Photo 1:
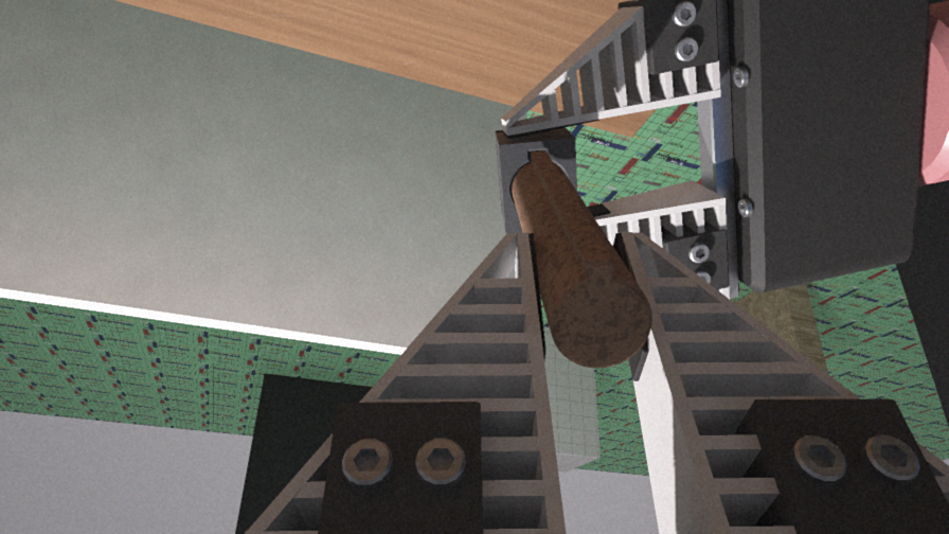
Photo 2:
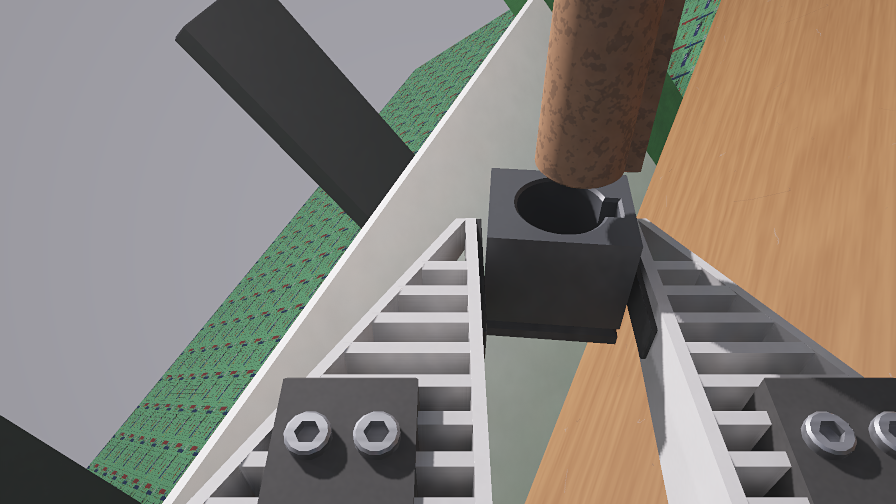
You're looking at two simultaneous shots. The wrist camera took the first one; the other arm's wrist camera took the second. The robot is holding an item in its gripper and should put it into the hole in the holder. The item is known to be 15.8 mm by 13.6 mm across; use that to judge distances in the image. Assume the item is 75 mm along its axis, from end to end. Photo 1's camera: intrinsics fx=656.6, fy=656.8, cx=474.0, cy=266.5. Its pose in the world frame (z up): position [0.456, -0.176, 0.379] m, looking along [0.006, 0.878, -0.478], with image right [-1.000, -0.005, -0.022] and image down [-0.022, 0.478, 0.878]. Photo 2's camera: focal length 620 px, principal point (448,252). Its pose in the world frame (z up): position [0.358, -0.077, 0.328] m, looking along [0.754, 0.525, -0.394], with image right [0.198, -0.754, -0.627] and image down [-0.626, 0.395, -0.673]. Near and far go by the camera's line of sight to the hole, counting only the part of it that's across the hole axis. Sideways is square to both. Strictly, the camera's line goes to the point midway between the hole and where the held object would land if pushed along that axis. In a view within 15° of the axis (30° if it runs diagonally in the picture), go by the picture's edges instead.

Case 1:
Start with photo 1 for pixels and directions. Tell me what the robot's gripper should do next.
Move the item 1.8 mm farther from the camera. Then push it straight in.
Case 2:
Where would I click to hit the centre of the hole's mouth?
(539,187)
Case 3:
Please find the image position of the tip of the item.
(540,188)
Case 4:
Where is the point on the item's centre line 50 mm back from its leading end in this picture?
(572,260)
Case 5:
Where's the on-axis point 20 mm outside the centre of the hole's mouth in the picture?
(549,209)
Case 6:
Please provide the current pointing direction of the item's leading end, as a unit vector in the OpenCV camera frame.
[-0.02, -0.35, 0.93]
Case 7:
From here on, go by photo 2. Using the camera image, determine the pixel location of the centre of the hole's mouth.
(561,204)
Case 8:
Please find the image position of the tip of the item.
(578,165)
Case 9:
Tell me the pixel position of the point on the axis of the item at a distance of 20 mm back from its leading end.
(601,37)
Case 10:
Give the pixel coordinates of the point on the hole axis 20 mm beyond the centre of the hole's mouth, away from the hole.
(580,89)
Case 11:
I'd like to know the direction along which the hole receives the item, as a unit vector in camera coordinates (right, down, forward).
[-0.01, 0.75, 0.66]
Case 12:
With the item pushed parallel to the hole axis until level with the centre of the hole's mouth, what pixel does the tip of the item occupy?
(572,202)
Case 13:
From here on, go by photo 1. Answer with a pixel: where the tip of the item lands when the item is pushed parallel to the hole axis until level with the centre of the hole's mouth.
(537,181)
